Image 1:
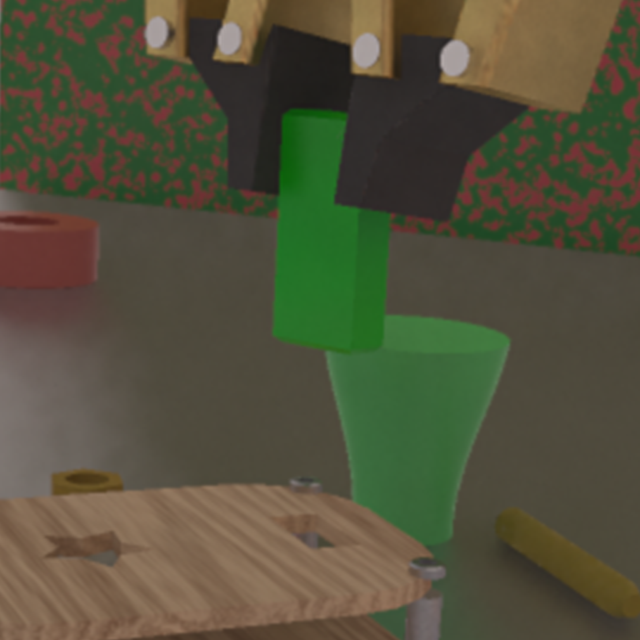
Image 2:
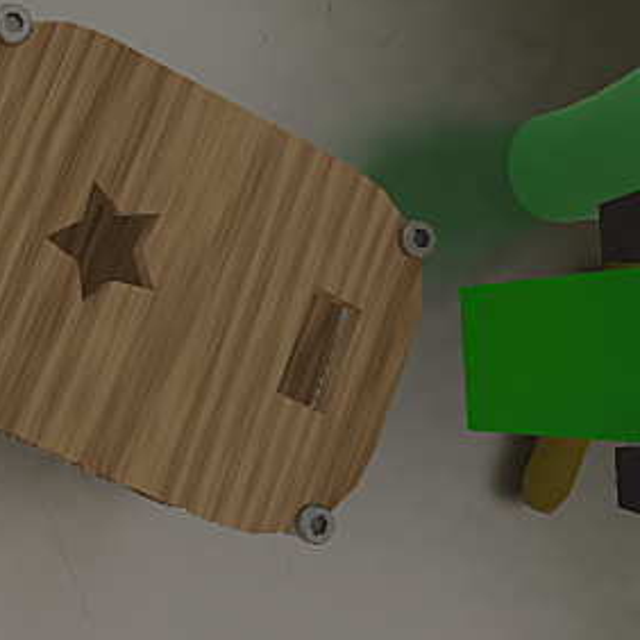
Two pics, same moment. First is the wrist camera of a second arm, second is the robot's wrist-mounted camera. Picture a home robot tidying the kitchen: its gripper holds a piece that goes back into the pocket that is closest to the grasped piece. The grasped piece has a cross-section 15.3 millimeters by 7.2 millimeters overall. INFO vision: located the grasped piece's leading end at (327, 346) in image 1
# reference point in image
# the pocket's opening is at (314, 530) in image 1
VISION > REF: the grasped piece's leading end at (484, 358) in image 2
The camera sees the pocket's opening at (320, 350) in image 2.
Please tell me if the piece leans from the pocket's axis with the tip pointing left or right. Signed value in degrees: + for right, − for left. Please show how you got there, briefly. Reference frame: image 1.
Tip at (327, 346)
30 mm back along its center line: (337, 141)
If it were straight, that would be at (339, 141)
The difference has a component of 2.0 px left
At about 6.97 px/mm, that's 2.0 / 6.97 = 0.3 mm
Its tail end leans asin(0.3 / 30) = 1° that way, so its tip points right
Answer: +1
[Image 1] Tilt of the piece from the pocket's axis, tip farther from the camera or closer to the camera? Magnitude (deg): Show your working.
If it were straight, the piece would be seen about 79° from end-on
It's seen about 81° from end-on
Its tail end leans 81 - 79 = 2° farther from the camera, so its tip points closer to the camera
Answer: Closer, 2 deg
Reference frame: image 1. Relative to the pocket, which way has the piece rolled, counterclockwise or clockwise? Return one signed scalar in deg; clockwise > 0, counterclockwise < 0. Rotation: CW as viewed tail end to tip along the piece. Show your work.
Across its tip, its midline runs from (293, 339) to (361, 353)
Matched to the pocket, that would run from (308, 339) to (346, 354)
So it's rolled about 24° counterclockwise
Answer: -24
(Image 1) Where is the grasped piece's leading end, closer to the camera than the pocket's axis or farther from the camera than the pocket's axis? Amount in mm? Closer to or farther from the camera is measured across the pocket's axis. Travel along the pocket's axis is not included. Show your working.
Image 1: tip at (327, 346), pocket at (314, 530)
Image 2: tip at (484, 358), pocket at (320, 350)
Let g be the gap along the axis, d the offset away from image 1's camera, and s the offset to the right in image 1
s ≈ 0.2 mm
In image 1 it looks 27.2 mm out along the axis: 0.95 g + 0.3 d = 27.2
In image 2 it looks 0.7 mm across the axis (down is positive): -0.67 d + 0.75 s = 0.7
Solving: g = 28.9 mm, d = -0.8 mm
Answer: Closer, 0.8 mm
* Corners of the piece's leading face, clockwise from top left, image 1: (281, 341), (305, 338), (373, 351), (349, 355)
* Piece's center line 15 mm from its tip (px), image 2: (616, 355)
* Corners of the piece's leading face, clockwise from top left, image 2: (459, 296), (500, 297), (508, 419), (467, 420)
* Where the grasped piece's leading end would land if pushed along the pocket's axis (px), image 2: (318, 354)
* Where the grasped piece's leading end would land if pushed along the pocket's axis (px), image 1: (315, 532)
